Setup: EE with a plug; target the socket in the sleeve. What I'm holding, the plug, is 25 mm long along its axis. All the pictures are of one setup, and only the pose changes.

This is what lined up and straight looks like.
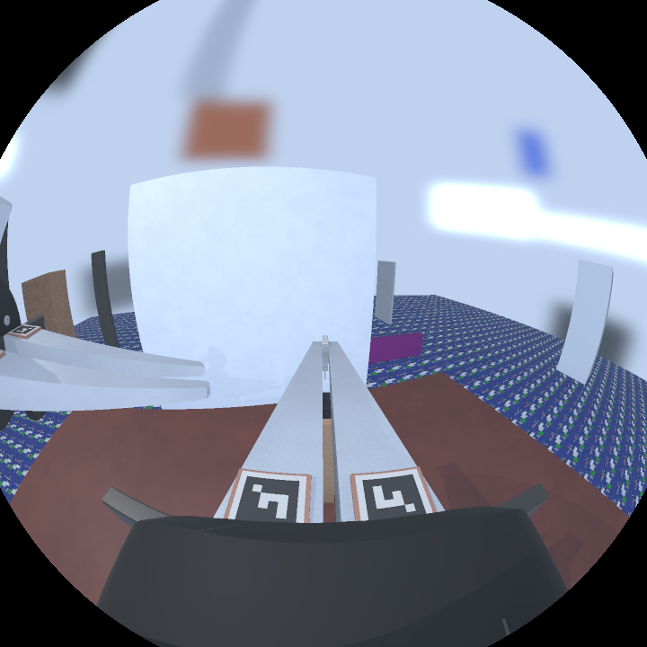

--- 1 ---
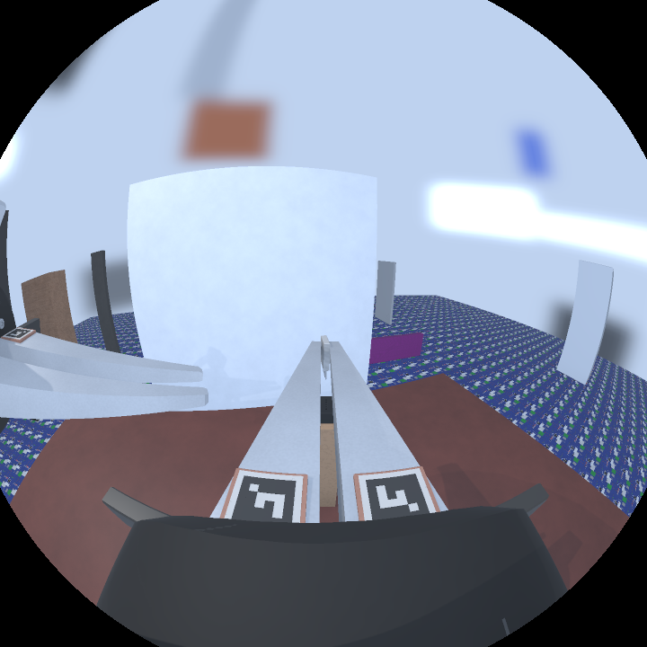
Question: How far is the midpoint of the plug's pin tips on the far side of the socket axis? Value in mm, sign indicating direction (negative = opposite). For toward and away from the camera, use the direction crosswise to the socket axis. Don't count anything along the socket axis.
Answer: 4.5
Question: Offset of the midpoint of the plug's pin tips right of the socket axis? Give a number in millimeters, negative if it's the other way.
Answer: -1.5
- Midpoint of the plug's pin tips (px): (324, 375)

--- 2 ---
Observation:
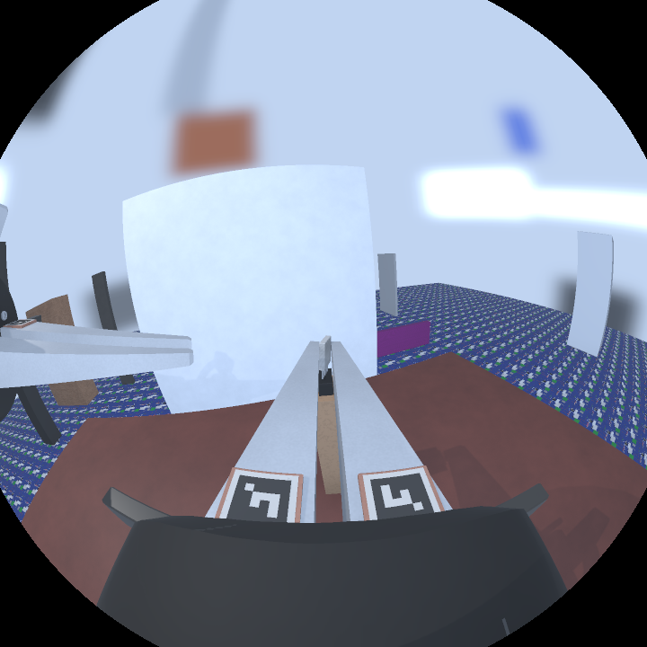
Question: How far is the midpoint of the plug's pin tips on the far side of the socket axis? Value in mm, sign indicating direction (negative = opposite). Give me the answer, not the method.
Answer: 0.0
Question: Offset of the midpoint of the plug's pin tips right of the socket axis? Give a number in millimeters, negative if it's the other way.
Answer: 0.0
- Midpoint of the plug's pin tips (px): (324, 375)

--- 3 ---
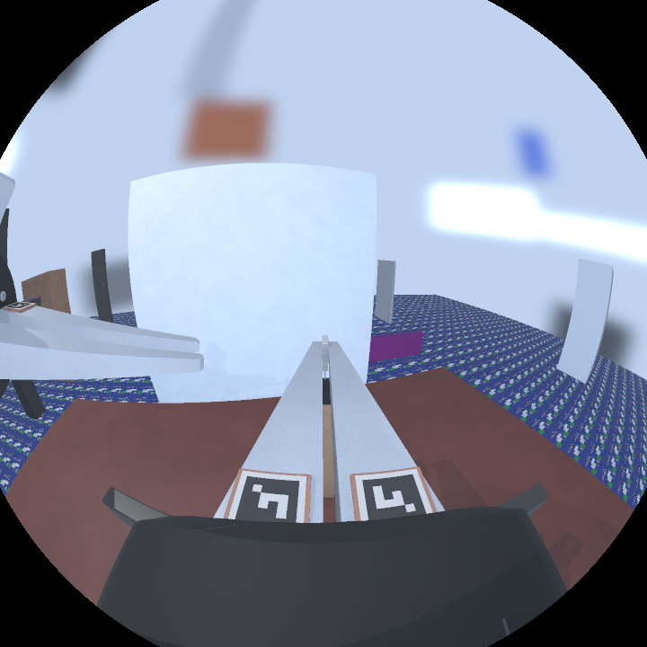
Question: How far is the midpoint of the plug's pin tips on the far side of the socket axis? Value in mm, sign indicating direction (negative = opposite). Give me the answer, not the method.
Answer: 0.0
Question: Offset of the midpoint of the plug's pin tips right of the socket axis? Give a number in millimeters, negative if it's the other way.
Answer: 0.0
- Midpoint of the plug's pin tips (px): (324, 375)

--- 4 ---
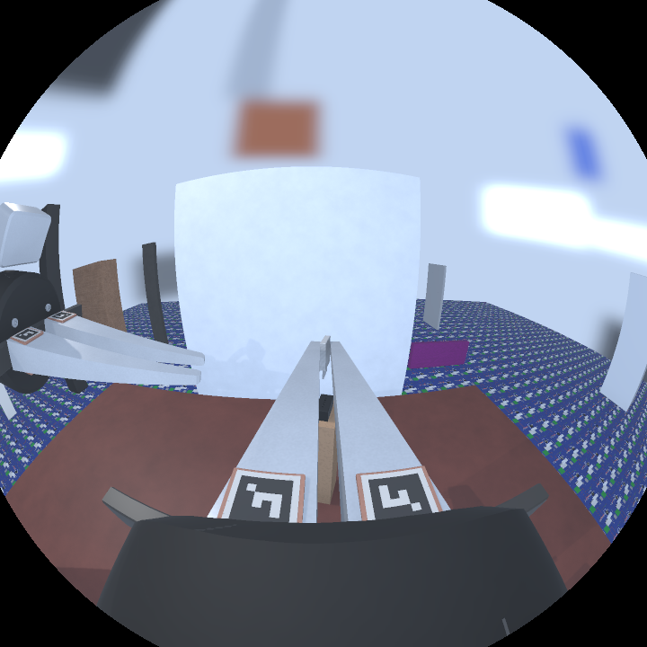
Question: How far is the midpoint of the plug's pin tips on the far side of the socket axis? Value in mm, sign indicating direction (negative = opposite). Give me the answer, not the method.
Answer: -0.1
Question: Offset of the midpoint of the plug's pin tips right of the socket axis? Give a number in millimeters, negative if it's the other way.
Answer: 0.1
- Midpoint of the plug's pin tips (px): (324, 375)

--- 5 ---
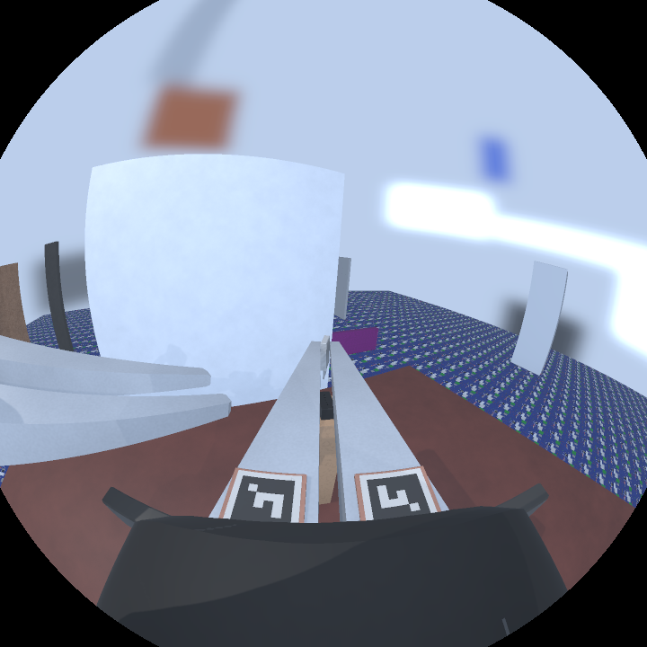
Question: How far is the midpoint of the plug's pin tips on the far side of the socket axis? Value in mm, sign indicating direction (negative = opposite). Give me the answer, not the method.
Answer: 6.4
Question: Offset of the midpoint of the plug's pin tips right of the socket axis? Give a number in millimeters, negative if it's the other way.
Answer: -2.1
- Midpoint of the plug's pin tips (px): (324, 375)

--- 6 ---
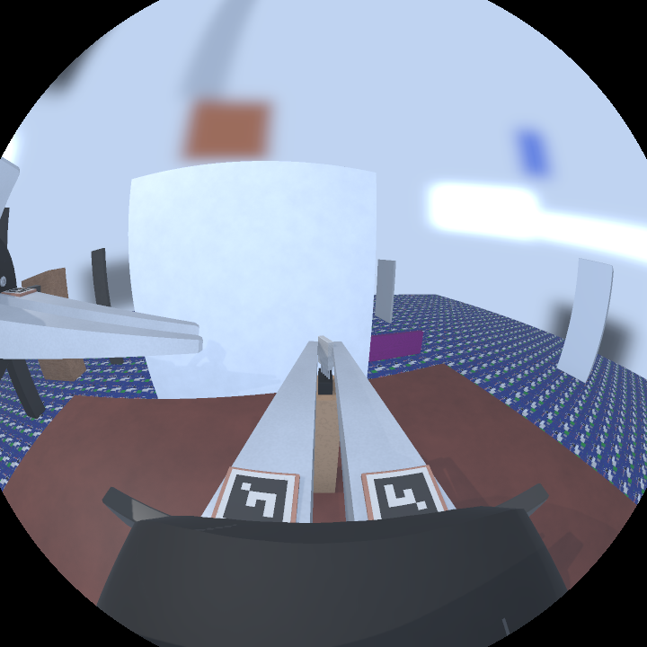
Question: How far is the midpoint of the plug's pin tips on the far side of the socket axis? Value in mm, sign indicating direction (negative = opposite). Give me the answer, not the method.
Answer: -2.1
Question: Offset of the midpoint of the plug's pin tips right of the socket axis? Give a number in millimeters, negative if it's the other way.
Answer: 0.0
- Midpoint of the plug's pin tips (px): (325, 375)

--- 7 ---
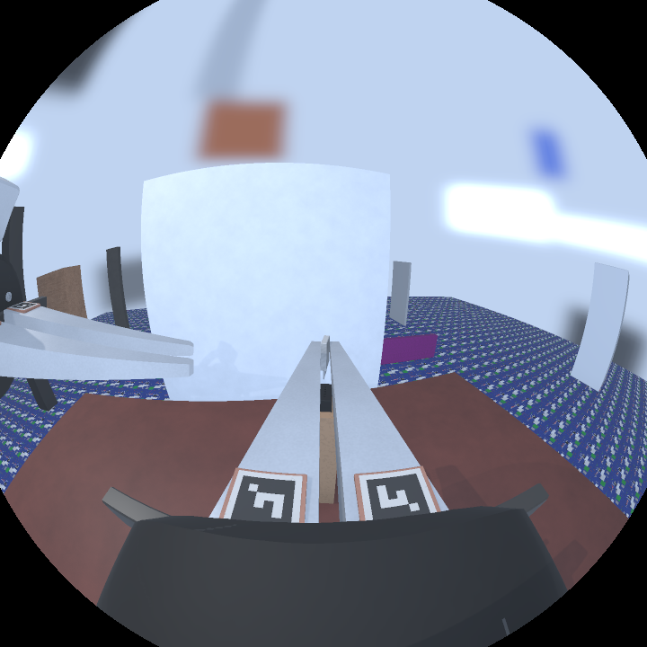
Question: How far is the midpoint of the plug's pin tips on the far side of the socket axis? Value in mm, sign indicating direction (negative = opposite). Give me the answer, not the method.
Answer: 5.9
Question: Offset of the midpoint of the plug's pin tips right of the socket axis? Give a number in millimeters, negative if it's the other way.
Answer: -0.4
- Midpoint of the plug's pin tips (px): (324, 375)
